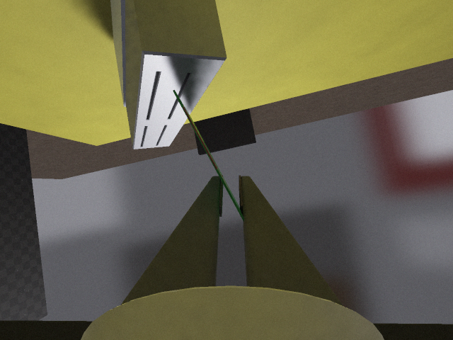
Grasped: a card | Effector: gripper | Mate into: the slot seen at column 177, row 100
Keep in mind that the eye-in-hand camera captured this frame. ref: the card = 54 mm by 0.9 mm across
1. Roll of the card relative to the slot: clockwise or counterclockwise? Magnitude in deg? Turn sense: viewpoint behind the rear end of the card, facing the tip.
25° counterclockwise
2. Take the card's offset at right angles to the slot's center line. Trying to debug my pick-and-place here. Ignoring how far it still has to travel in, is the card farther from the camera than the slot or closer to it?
Closer
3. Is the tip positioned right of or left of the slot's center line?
Right
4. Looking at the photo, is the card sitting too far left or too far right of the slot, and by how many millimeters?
Too far right, 3.0 mm
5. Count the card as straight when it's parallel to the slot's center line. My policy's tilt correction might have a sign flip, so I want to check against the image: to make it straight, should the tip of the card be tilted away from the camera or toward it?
The tip should be tilted away from the camera.
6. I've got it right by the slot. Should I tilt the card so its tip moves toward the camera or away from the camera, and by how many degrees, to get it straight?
Tip away from the camera, 4°
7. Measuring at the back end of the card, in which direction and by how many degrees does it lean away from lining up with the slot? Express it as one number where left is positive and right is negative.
-18°
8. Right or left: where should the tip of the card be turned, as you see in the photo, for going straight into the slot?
right
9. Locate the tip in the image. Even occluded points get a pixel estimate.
[183, 107]
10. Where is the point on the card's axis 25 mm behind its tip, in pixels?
[206, 148]
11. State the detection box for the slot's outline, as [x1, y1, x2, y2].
[168, 74, 190, 118]
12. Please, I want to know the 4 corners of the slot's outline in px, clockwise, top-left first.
[187, 74], [190, 74], [170, 118], [168, 118]
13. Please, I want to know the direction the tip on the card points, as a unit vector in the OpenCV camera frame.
[-0.48, -0.88, -0.03]
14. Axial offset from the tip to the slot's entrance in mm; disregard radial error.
5.9 mm
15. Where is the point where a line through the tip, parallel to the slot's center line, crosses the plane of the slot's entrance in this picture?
[182, 96]
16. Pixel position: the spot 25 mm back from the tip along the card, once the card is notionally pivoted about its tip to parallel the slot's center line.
[192, 153]
